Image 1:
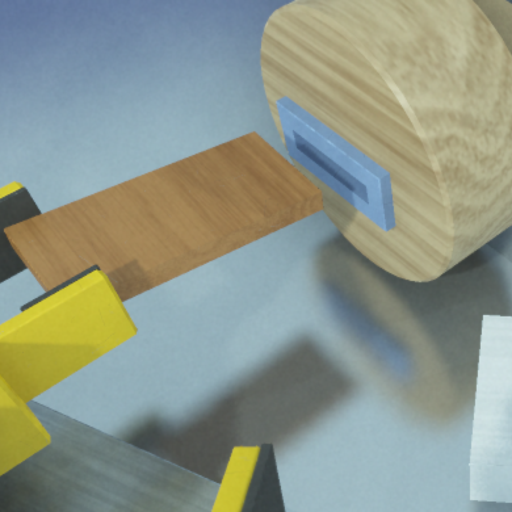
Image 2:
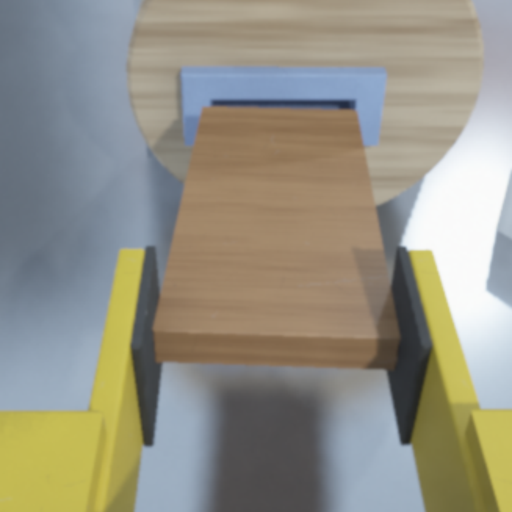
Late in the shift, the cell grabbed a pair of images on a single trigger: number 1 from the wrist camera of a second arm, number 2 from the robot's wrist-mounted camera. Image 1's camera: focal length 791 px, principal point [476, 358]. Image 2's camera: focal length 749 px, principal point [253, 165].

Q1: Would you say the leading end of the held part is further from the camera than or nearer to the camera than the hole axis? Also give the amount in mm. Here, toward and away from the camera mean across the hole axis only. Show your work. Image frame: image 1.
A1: Image 1: leading end at [288, 169], hole at [329, 166]
Image 2: leading end at [279, 120], hole at [282, 112]
Let g be the gap along the axis, d the offset away from image 1's camera, and s the offset downward in image 1
s ≈ -5.4 mm
In image 1 it looks 11.2 mm out along the axis: 0.92 g + 0.39 d = 11.2
In image 2 it looks -1.0 mm across the axis (right is positive): -0.79 d + 0.61 s = -1.0
Solving: g = 13.4 mm, d = -2.9 mm
So: Nearer, 2.9 mm
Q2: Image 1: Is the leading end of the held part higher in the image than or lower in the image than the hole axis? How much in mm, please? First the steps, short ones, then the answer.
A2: Leading end at [288, 169], hole at [329, 166]
Gap along the axis ≈ 13.4 mm
Pushed straight in, it lands at [323, 148]
Its miss has a component of 18.2 px toward the top of the picture
Scale that way ≈ 3.35 px/mm
Offset = 18.2 / 3.35 = 5.4 mm
So: Higher, 5.4 mm
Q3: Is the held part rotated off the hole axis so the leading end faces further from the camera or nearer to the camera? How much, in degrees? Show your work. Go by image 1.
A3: If it were straight, the held part would be seen about 69° from end-on
It's seen about 68° from end-on
Its tail end leans 69 - 68 = 1° nearer to the camera, so its leading end points further from the camera
So: Further, 1°
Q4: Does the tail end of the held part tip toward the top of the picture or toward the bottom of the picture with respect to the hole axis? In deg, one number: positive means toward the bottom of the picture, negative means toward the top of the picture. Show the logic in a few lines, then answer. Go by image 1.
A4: Leading end at [288, 169]
50 mm back along its center line: [132, 235]
If it were straight, that would be at [141, 253]
The difference has a component of 20.0 px toward the top of the picture
At about 3.84 px/mm, that's 20.0 / 3.84 = 5.2 mm
Its tail end leans asin(5.2 / 50) = 6° that way, so its leading end points toward the bottom of the picture
So: -6
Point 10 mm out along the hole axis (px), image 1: [304, 181]
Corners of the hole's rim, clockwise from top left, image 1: [292, 129], [366, 186], [368, 204], [296, 148]
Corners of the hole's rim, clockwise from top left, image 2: [209, 99], [356, 99], [354, 124], [210, 124]
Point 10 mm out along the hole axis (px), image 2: [284, 133]
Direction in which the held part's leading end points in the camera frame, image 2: [0.04, -0.50, 0.86]
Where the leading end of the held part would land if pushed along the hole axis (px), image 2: [277, 91]
